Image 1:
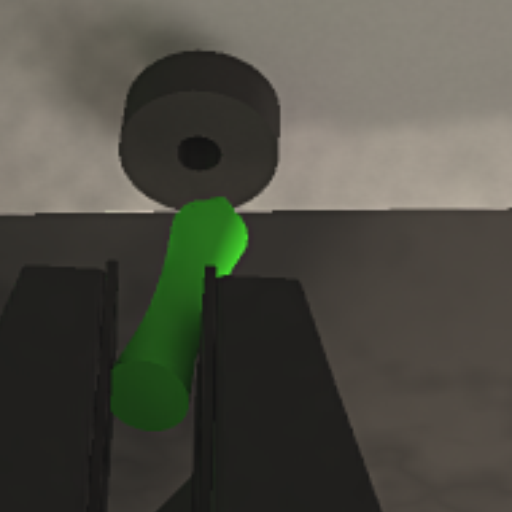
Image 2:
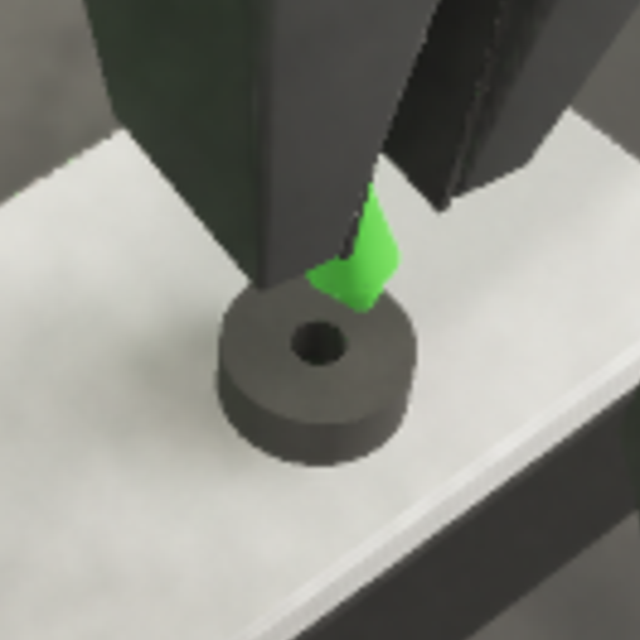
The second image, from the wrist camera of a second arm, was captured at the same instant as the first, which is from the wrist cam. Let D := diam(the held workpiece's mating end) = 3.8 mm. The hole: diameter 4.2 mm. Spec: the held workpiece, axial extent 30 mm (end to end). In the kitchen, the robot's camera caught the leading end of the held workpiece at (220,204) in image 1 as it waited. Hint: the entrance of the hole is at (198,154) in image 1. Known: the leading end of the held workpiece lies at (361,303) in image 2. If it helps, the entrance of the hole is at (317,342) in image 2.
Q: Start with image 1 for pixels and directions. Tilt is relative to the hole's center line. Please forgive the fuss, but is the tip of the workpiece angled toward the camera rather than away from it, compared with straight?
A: No
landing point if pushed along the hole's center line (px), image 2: (355,341)
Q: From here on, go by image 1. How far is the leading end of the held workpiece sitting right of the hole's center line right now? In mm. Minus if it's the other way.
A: 2.5
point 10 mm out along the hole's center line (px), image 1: (191,225)
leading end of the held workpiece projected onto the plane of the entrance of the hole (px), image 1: (223,168)
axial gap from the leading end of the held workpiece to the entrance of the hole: 5.1 mm
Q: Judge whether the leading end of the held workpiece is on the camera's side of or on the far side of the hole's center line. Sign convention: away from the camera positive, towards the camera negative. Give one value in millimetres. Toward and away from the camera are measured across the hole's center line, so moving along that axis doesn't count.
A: 1.5
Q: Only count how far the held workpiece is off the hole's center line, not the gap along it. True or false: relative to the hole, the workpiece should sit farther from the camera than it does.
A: False
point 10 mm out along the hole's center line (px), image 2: (327,265)
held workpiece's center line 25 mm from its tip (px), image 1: (158,362)
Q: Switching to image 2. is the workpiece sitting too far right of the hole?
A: yes
